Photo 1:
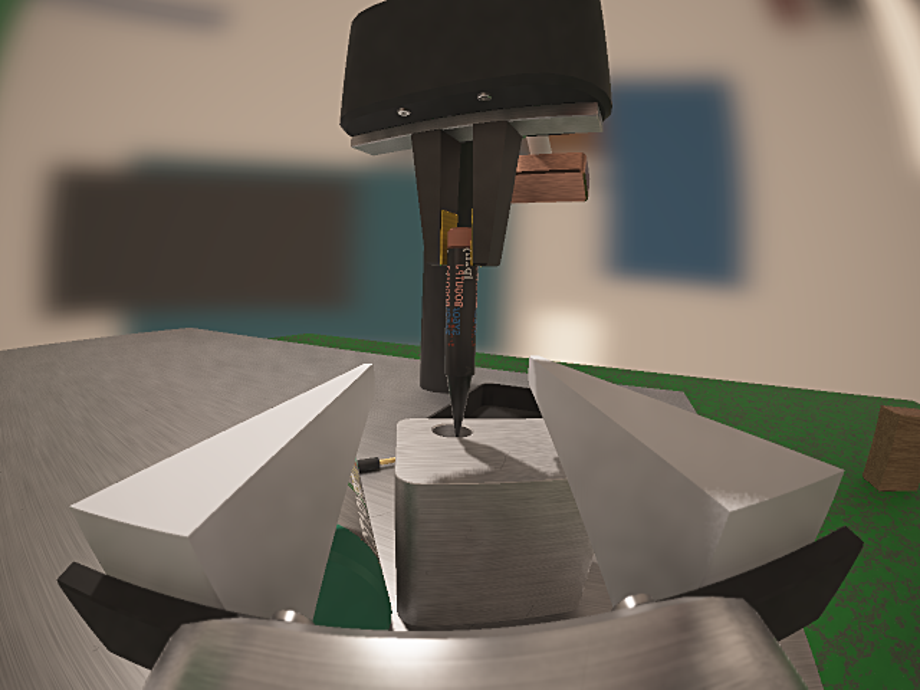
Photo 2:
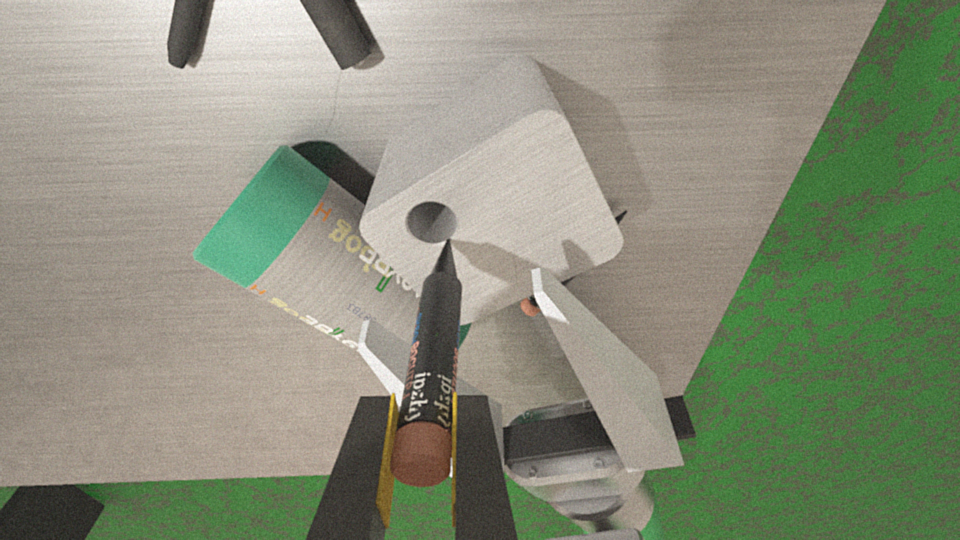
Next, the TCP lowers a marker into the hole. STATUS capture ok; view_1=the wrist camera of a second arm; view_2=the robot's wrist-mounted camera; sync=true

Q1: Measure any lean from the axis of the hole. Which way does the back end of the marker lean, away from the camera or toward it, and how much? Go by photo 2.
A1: Toward the camera, 2 degrees.
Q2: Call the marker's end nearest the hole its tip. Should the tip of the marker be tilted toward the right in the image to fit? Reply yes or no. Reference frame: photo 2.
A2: no
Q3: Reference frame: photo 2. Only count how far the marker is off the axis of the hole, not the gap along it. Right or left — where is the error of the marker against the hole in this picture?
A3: Right
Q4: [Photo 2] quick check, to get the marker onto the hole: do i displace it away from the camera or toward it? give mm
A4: toward the camera, 6.1 mm
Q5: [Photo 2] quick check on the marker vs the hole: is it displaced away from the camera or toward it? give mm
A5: away from the camera, 6.1 mm
